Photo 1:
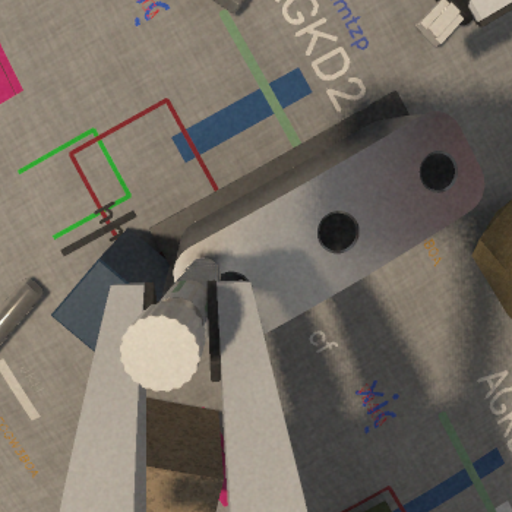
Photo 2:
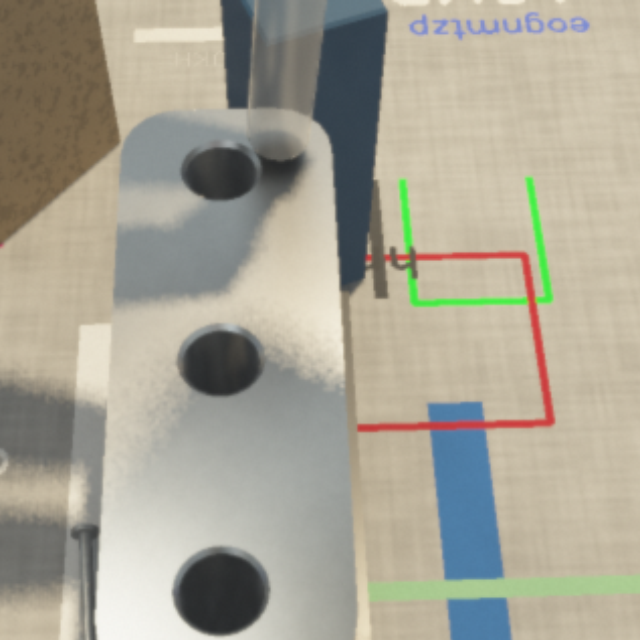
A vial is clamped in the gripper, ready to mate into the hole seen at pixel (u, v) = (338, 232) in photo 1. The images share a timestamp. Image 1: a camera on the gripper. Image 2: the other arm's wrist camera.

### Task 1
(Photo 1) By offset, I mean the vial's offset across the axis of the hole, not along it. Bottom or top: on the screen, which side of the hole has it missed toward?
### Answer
bottom
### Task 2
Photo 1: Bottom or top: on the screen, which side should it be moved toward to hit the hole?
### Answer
top
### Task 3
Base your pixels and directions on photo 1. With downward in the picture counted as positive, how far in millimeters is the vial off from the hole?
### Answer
+11 mm
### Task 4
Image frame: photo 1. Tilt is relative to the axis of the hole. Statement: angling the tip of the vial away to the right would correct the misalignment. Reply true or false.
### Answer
false
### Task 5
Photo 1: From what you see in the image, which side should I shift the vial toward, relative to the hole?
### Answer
The right
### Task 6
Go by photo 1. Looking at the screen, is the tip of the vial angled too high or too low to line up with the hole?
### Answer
Too low
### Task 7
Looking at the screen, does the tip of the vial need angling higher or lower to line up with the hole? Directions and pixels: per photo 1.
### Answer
Higher
